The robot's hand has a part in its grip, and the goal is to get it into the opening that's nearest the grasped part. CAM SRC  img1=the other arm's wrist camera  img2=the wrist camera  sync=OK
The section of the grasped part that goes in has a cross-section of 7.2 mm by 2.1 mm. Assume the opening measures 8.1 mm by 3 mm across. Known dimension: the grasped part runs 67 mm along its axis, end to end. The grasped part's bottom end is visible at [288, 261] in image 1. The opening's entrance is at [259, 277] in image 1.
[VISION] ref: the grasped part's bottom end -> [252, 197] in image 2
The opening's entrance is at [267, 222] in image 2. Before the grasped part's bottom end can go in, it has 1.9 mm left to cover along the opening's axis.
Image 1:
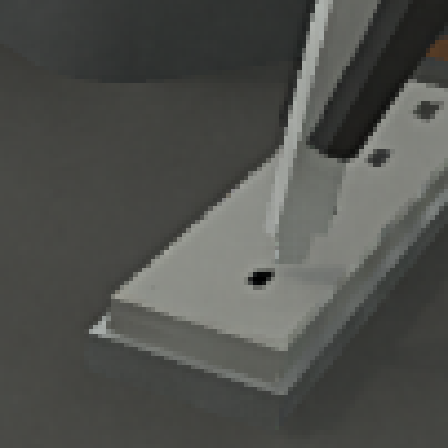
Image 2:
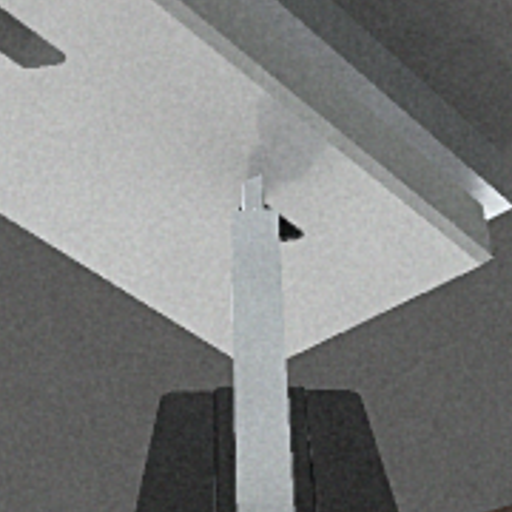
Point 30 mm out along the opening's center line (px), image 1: [295, 126]
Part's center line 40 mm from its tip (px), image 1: [340, 53]
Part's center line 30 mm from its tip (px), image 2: [262, 475]
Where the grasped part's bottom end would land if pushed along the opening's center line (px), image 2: [251, 182]
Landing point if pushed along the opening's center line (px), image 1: [285, 270]
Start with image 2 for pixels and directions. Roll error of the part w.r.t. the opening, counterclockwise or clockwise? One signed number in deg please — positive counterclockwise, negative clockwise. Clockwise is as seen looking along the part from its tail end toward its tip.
-41
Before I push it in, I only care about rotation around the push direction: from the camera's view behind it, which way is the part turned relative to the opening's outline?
Clockwise
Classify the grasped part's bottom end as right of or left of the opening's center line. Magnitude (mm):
Left, 1.4 mm
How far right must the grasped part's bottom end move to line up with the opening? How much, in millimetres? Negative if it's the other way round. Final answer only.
1.4
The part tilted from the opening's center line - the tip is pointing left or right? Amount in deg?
0°
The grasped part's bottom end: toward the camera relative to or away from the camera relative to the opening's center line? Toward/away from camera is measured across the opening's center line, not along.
Toward
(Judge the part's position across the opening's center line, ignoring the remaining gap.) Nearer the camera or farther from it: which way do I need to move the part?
Farther from it.
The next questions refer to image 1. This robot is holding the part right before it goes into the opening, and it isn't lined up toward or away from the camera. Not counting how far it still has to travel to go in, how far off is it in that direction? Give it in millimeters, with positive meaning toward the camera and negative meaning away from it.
-5.0 mm
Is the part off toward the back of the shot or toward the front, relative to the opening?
Toward the back
